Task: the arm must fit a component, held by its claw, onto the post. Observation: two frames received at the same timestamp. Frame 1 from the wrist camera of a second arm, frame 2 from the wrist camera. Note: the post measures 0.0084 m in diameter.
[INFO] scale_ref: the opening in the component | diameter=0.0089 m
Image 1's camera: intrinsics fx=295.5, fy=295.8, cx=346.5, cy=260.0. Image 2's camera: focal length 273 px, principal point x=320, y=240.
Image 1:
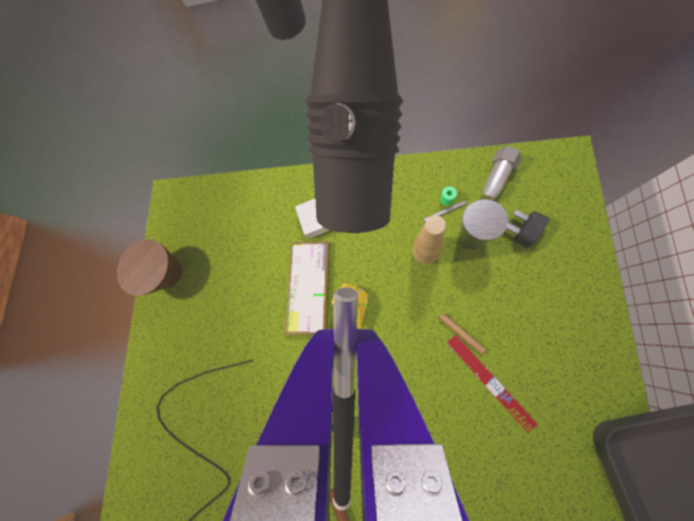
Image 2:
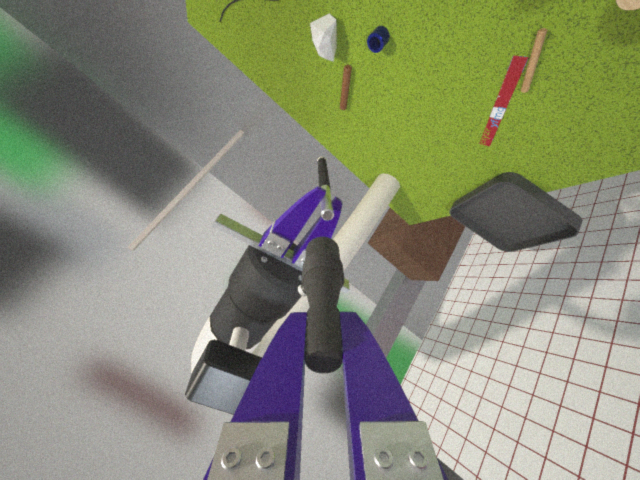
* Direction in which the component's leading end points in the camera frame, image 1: [0.00, 0.88, 0.48]
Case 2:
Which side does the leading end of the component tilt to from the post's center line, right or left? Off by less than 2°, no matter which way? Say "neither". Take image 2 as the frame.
neither
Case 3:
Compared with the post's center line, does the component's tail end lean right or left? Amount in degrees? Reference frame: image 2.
1.4° left
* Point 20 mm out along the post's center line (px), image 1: x=347, y=238
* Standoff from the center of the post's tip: 30 mm
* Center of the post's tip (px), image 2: x=327, y=215
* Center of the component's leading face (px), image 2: x=322, y=250
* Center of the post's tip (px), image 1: x=346, y=292
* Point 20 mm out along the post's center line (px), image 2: x=329, y=229
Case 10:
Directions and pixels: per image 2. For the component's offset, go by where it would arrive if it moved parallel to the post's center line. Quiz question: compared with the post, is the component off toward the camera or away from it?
Away from it
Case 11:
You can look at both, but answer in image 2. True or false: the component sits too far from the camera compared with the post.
True
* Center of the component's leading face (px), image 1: x=353, y=218
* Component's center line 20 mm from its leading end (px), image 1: x=353, y=137
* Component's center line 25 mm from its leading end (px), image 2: x=322, y=277
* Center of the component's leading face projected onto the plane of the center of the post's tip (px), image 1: x=350, y=309
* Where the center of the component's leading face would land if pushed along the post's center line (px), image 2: x=321, y=227
